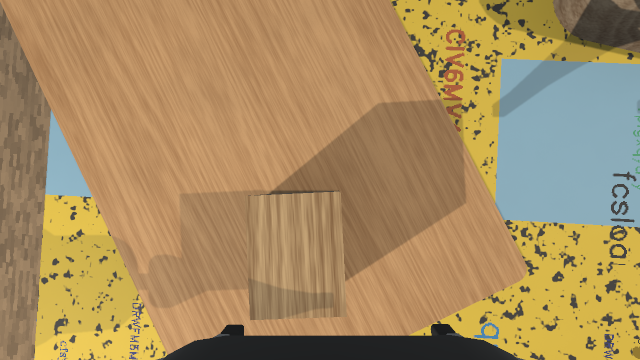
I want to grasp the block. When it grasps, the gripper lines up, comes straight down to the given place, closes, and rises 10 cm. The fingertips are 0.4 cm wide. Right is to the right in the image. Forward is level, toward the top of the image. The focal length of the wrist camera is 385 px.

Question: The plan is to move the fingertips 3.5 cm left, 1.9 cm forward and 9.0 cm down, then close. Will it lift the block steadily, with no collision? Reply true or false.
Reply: false

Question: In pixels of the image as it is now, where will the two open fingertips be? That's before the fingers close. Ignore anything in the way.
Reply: (221, 246) and (334, 244)
